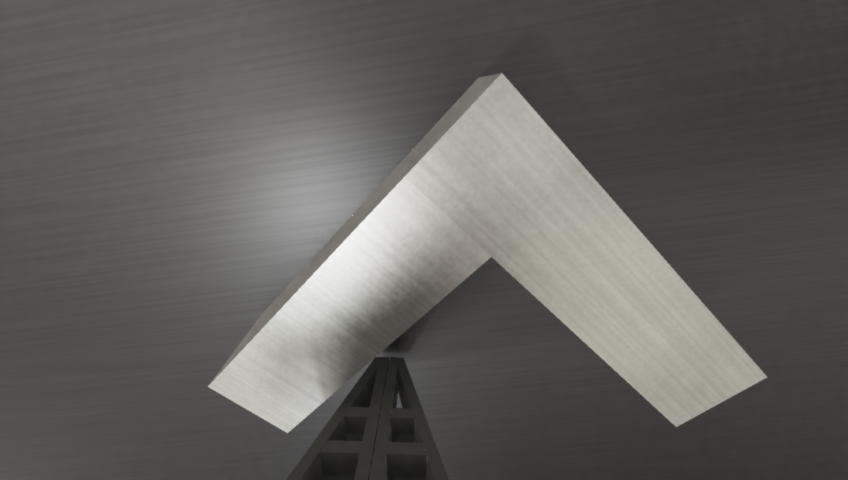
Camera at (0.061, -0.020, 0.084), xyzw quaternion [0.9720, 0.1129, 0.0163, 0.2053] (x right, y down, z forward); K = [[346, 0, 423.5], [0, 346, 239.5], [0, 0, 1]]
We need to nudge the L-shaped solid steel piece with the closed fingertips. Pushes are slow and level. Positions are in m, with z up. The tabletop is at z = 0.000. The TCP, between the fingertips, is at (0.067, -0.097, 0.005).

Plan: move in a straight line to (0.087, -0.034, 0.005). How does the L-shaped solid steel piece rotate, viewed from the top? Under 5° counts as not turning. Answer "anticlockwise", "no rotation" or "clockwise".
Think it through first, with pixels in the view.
The push goes from (389, 368) to (524, 178).
In the view, it goes mostly up.
The center of mass is at (476, 272). Projected to the push's height, it's at (472, 256).
The push's line passes through the center of mass.
Pushing up, through the center of mass, slides it with almost no turn.
Answer: no rotation
